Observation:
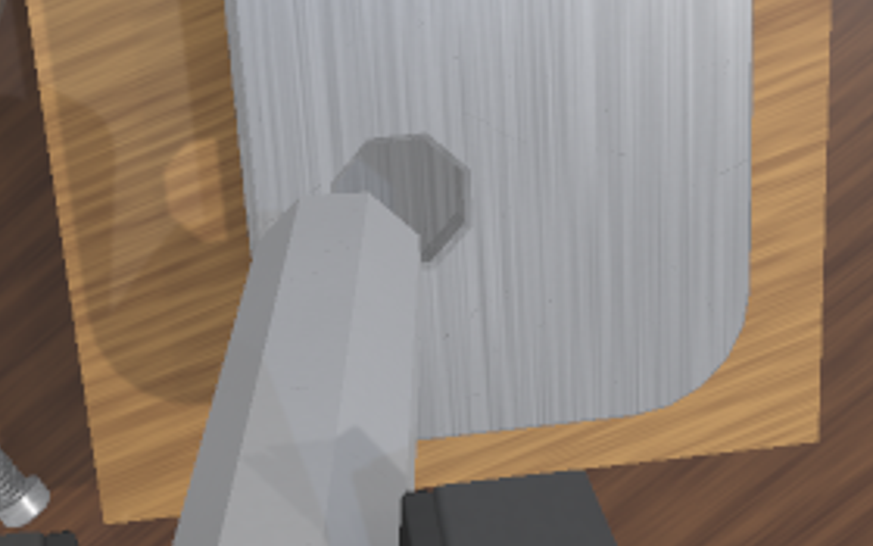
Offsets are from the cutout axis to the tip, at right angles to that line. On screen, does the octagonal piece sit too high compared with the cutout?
Yes

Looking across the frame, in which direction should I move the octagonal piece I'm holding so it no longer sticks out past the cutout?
To the right.

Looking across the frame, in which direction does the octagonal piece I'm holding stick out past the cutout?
To the left.

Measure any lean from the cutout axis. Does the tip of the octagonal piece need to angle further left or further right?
Further left

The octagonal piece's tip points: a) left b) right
b

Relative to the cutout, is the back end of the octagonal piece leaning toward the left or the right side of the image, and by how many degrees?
Toward the left side, 9 degrees

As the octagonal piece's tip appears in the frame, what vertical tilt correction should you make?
Tip tilted down

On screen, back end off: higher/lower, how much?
Lower, 7°

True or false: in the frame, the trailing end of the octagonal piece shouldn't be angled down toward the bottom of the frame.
True
